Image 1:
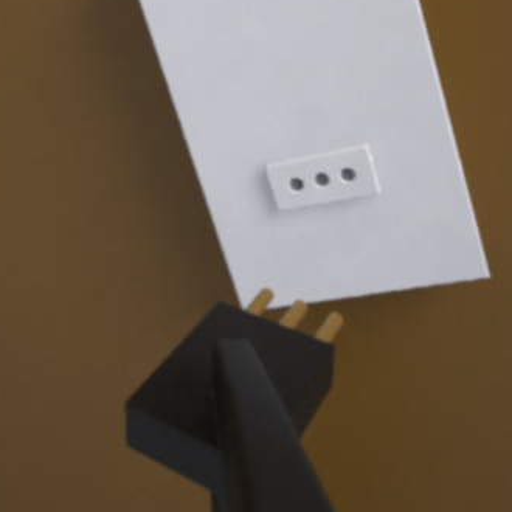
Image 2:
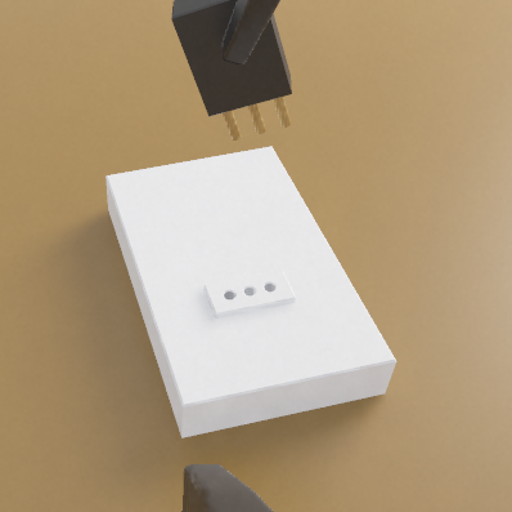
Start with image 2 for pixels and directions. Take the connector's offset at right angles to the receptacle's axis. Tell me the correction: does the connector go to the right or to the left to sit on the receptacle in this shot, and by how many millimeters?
To the right, 1.5 millimeters
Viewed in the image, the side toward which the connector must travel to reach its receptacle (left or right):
Right
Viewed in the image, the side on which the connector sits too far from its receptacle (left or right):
Left
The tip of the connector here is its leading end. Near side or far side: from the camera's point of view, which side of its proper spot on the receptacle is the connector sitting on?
Far side
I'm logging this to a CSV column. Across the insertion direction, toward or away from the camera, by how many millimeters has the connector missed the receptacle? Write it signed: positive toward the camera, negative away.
-2.1
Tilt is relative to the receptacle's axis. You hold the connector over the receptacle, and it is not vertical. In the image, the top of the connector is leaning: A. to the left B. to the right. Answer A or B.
A
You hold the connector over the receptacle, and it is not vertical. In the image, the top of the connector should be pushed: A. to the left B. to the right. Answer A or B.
B
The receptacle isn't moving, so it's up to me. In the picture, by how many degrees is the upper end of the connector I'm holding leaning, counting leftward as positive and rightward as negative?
20°
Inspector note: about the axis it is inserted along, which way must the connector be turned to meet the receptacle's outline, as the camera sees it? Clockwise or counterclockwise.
counterclockwise
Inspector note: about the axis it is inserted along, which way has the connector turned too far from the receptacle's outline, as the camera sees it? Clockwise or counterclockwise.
clockwise
